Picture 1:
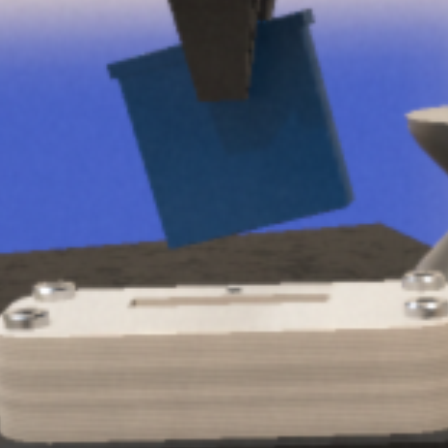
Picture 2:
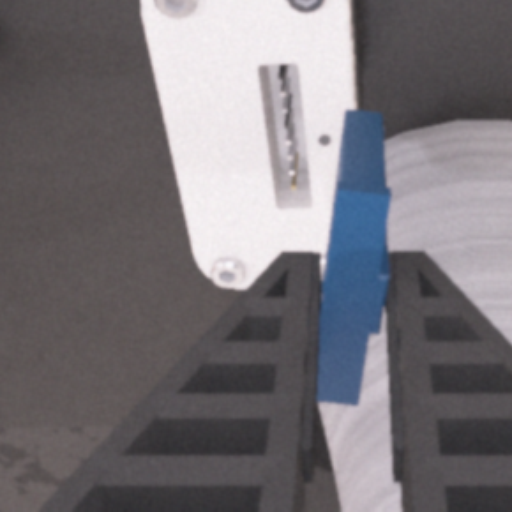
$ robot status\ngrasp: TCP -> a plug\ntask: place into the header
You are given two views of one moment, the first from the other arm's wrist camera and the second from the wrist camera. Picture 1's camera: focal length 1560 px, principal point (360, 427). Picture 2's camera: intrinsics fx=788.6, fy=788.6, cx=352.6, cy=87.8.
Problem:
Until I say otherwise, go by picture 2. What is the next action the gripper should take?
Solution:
Tilt the plug's rear end 13° further from the camera, pivoting on its leading end. Turn it 10° anticlockwise, as seen from its rear end. Move the plug 10 mm to the left and 3 mm nearer to the camera. Then slide it straight in.
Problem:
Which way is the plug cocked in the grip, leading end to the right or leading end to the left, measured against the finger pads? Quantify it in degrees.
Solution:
1° right
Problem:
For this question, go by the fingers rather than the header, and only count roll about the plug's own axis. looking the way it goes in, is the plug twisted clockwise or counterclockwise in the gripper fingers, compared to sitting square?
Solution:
clockwise
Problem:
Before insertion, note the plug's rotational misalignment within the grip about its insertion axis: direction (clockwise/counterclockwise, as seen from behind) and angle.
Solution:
Clockwise, 7°
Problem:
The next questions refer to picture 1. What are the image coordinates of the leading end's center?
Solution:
(261, 225)
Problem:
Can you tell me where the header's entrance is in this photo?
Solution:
(229, 300)
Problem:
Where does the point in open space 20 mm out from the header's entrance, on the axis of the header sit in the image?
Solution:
(221, 151)
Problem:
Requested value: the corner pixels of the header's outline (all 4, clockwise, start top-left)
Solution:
(133, 298), (331, 292), (329, 301), (126, 307)
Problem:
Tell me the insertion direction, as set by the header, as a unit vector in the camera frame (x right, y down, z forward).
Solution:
[0.03, 0.96, 0.28]
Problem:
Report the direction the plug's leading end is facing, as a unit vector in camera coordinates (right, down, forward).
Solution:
[0.26, 0.93, 0.27]
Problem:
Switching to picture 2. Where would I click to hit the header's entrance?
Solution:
(286, 140)
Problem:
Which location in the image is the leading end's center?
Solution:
(352, 195)
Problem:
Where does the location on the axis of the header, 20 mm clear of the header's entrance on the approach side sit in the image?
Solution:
(275, 231)
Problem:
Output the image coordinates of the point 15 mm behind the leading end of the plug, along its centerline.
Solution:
(350, 249)
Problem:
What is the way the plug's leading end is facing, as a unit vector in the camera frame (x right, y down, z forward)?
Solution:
[0.02, -0.34, 0.94]
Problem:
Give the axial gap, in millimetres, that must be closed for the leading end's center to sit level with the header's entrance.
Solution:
9 mm
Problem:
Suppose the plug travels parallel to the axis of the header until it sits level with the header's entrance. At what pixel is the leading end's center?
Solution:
(352, 159)
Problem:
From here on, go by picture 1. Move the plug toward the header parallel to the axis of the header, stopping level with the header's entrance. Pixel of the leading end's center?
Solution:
(264, 285)
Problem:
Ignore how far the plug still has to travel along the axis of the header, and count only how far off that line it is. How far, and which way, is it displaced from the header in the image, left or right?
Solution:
5 mm right
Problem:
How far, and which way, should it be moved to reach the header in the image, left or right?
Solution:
5 mm left
